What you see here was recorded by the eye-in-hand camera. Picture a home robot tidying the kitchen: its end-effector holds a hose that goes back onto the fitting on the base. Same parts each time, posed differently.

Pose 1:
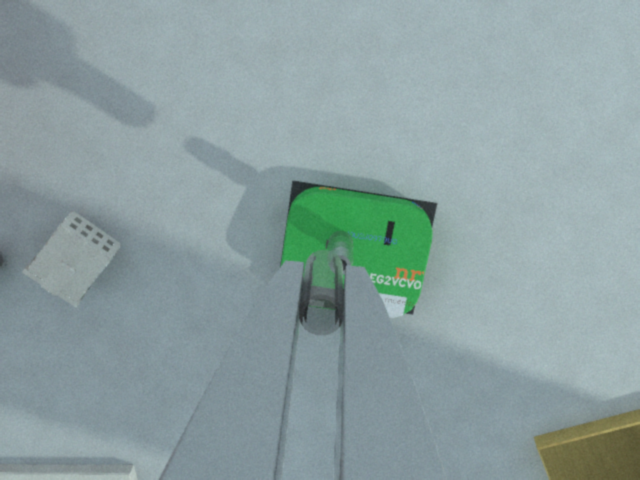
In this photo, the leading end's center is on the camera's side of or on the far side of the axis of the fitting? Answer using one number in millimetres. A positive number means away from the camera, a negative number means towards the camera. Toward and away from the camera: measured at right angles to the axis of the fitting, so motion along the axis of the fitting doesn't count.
-2
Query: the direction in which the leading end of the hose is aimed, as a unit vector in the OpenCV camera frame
[0.03, -0.31, 0.95]

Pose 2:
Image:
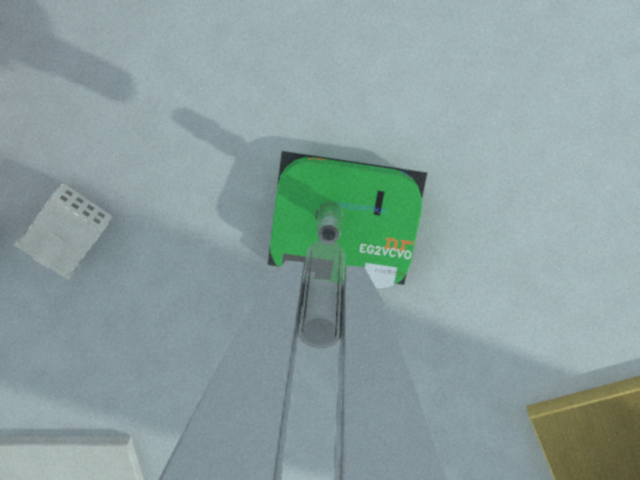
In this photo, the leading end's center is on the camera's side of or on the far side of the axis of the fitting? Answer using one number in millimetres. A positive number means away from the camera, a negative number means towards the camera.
2
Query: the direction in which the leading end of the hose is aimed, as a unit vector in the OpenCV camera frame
[0.05, -0.54, 0.84]

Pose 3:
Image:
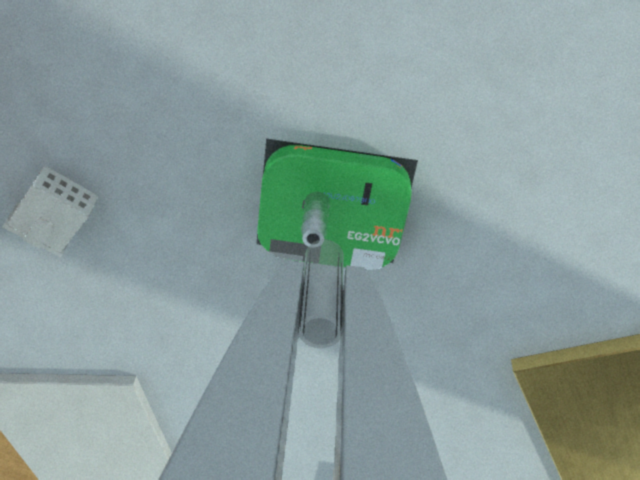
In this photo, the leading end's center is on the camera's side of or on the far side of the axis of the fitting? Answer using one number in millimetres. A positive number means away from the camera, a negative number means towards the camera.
-1
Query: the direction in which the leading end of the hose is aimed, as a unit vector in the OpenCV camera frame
[0.04, -0.54, 0.84]

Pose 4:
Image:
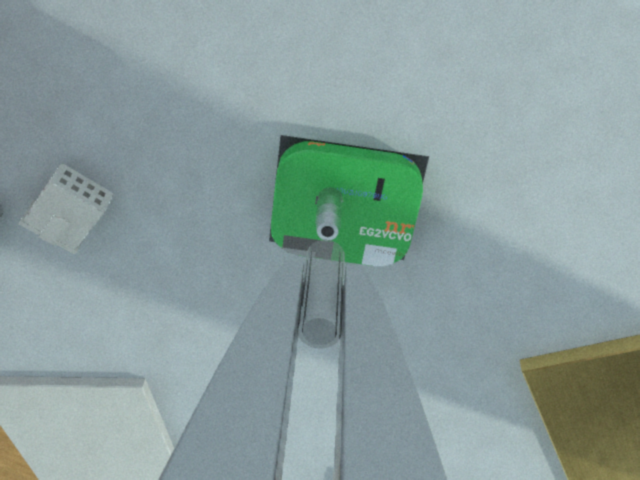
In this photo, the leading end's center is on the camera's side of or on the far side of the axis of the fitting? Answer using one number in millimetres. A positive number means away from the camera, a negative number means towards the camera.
0
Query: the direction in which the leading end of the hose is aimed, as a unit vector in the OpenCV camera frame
[0.05, -0.54, 0.84]
